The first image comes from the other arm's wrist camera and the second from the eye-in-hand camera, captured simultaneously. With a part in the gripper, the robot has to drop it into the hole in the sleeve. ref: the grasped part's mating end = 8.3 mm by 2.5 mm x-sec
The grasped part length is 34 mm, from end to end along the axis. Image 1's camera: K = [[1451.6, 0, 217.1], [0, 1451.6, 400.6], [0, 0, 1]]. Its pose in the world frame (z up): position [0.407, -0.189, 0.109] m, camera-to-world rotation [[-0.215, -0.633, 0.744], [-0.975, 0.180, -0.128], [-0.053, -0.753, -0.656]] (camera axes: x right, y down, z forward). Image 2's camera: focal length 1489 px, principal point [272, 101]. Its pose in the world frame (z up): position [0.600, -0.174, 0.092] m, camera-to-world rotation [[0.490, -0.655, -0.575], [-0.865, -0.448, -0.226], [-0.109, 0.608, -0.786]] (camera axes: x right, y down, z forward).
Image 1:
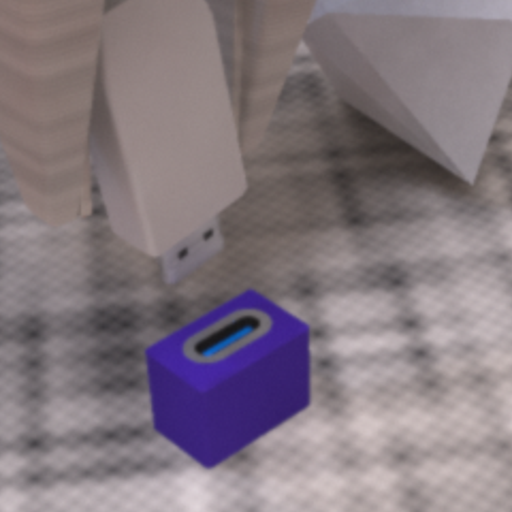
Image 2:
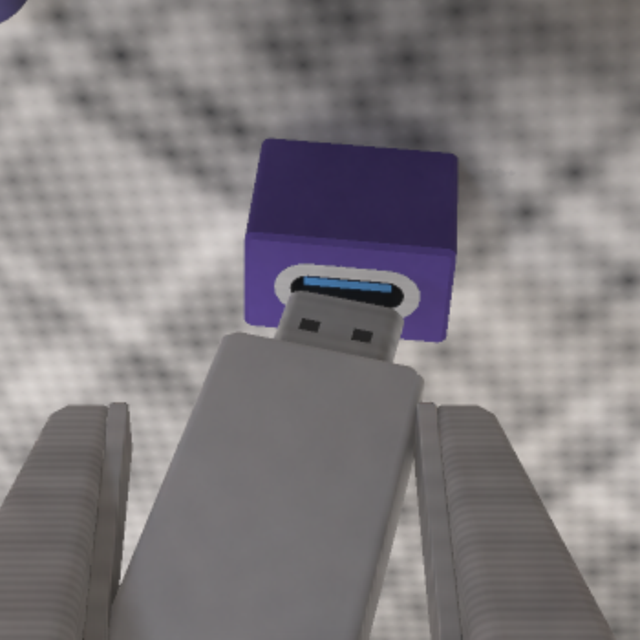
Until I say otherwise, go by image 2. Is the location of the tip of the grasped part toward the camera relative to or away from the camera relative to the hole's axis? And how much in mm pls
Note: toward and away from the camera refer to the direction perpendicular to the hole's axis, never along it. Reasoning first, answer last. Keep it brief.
Image 2: tip at [346, 309], hole at [346, 292]
Image 1: tip at [193, 262], hole at [227, 335]
Let g be the gap along the axis, d the offset away from image 2's camera, and s the offset to the right in image 2
s ≈ 0.1 mm
In image 2 it looks 1.2 mm out along the axis: 0.71 g + 0.71 d = 1.2
In image 1 it looks 8.1 mm out along the axis: 0.78 g - 0.49 d + 0.38 s = 8.1
Solving: g = 7.0 mm, d = -5.3 mm
Final answer: toward, 5.3 mm
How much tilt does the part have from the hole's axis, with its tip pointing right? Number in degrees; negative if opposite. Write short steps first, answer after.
Tip at [346, 309]
20 mm back along its center line: [270, 542]
If it were straight, that would be at [322, 551]
The difference has a component of 53.0 px left
At about 16.82 px/mm, that's 53.0 / 16.82 = 3.2 mm
Its back end leans asin(3.2 / 20) = 9° that way, so its tip points right
Final answer: +9
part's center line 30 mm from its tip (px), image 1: [134, 22]
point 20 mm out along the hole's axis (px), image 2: [325, 509]
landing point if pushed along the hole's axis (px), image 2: [353, 241]
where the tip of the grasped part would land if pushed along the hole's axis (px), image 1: [197, 314]
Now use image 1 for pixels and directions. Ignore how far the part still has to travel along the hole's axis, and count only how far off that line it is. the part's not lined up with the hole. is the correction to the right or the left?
to the right
